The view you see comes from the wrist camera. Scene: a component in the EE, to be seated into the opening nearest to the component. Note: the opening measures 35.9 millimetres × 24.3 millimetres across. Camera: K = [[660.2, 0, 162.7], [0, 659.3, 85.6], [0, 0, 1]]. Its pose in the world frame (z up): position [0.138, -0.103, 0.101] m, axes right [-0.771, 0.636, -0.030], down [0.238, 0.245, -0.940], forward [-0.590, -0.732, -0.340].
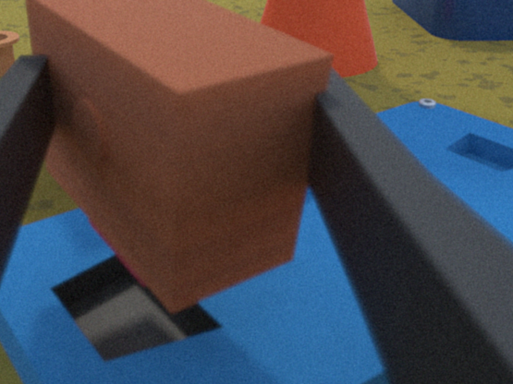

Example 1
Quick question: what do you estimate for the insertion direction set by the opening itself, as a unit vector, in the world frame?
[0.00, 0.00, -1.00]
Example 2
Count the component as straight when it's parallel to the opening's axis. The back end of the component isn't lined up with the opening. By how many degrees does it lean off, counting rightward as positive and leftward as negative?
+2°
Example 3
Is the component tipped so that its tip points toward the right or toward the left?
Its tip points toward the left.
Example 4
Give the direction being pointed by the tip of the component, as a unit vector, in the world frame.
[-0.01, -0.08, -1.00]
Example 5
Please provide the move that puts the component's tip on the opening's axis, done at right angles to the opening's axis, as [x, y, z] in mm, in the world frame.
[7.3, -1.7, 0.0]
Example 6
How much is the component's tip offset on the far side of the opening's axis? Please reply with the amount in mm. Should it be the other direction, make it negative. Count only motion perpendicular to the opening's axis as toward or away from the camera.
3
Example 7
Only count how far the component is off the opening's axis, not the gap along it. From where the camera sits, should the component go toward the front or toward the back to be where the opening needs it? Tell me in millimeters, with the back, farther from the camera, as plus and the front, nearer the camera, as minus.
-3 mm
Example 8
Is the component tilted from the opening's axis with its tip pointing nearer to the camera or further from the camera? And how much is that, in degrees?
further, 4 degrees
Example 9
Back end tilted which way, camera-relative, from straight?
Toward the camera.
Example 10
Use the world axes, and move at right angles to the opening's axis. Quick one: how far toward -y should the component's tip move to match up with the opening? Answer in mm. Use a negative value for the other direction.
2
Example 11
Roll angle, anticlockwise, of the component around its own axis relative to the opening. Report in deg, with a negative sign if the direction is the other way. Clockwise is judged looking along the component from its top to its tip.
0
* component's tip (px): (157, 239)
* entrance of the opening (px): (127, 300)
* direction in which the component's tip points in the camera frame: [-0.01, 0.92, 0.40]
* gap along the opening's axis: 13 mm
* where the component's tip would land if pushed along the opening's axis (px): (158, 290)
